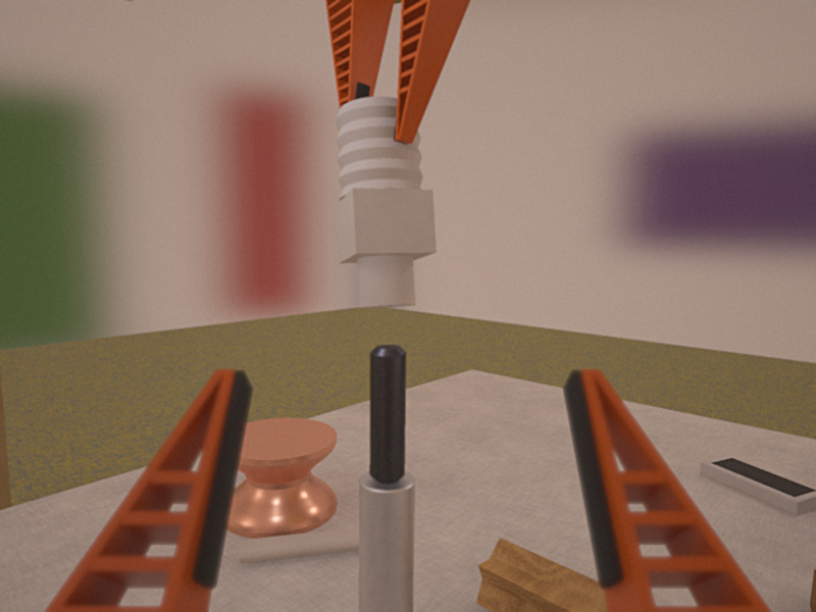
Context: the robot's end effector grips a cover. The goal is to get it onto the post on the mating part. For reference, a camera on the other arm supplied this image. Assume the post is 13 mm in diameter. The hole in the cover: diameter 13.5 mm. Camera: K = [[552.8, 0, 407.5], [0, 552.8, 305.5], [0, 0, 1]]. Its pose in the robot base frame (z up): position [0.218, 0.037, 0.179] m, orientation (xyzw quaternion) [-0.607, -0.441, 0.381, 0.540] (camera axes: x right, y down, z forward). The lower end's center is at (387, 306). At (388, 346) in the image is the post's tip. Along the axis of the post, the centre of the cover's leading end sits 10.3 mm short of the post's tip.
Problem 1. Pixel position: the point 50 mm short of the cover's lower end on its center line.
(381, 184)
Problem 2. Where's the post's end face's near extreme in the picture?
(388, 349)
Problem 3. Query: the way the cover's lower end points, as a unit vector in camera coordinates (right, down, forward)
[0.05, 1.00, -0.02]
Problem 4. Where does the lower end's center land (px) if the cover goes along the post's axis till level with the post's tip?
(387, 331)
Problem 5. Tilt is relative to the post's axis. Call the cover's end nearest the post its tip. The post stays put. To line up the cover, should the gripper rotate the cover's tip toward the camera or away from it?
Rotate the tip 8.6° away from the camera.
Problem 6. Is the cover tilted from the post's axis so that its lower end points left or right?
right
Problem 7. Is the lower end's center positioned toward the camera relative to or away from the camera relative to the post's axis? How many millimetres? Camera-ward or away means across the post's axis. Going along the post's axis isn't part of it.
away, 31 mm
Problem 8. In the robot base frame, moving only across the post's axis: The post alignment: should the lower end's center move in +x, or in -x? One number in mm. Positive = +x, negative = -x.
30
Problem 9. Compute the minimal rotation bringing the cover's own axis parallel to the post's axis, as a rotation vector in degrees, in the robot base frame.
[-1, 9, 0]
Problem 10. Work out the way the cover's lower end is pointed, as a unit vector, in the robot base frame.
[0.16, 0.02, -0.99]
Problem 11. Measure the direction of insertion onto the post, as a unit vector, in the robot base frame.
[0.00, 0.00, -1.00]
